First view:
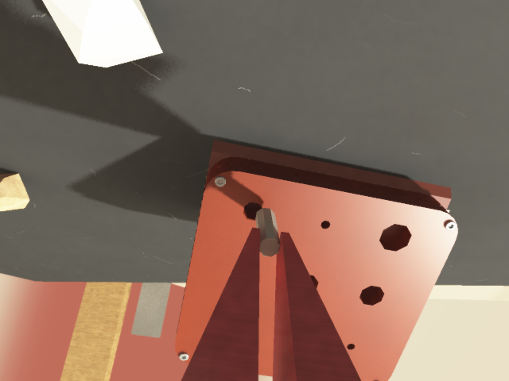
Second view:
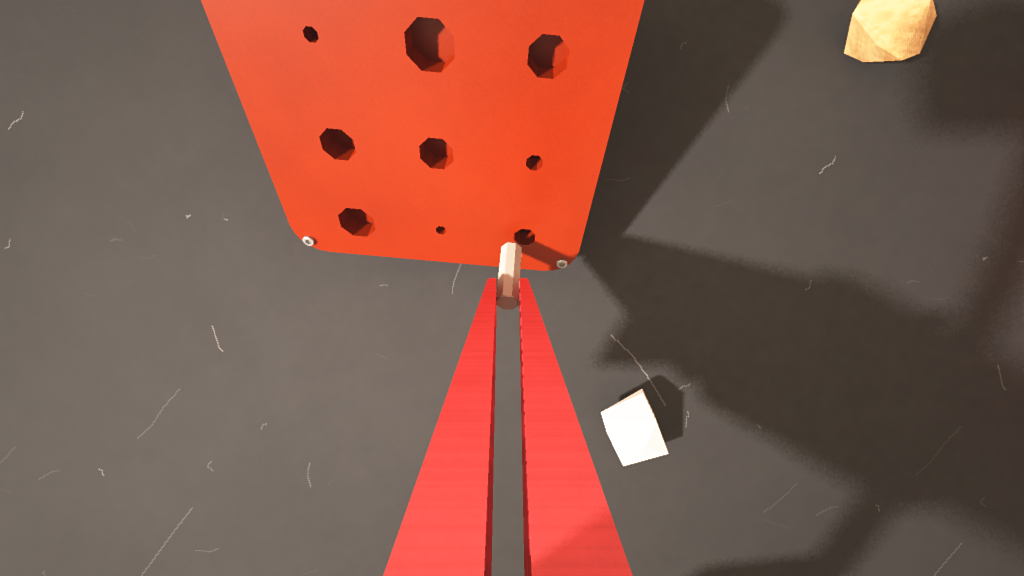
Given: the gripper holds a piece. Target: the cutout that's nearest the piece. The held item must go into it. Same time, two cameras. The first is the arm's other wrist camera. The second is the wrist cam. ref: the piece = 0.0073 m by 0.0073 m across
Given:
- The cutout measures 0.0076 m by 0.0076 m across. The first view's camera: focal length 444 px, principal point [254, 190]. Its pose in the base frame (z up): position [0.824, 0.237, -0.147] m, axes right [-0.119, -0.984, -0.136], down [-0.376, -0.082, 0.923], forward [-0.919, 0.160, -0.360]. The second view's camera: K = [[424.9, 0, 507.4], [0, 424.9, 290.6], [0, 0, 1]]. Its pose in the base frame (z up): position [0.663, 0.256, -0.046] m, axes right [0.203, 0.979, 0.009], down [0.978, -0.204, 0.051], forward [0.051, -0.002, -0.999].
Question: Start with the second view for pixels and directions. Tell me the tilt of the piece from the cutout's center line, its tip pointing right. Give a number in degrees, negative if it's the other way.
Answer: 0

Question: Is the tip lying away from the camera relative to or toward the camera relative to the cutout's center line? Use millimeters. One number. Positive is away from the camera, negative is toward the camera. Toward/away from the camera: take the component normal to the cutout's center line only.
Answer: 1.4

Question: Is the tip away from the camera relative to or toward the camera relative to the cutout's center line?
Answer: Away

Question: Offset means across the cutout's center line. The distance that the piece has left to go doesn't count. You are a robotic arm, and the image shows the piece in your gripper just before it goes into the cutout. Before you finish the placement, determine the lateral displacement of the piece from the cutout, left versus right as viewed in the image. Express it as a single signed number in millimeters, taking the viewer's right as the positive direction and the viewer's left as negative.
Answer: -4.6 mm

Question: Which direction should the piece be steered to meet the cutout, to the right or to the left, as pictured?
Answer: It should be steered to the right.

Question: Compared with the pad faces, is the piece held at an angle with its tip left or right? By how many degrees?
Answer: Right, 4 deg
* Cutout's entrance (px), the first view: [252, 211]
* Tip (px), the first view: [265, 216]
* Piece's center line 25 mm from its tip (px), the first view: [269, 247]
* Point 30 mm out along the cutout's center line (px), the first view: [254, 250]
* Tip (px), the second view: [511, 249]
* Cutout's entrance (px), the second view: [524, 237]
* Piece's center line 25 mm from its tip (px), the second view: [507, 302]
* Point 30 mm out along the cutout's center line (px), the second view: [522, 298]
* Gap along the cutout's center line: 5.3 mm
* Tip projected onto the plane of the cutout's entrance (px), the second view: [512, 239]
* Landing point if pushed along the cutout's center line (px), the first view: [264, 210]
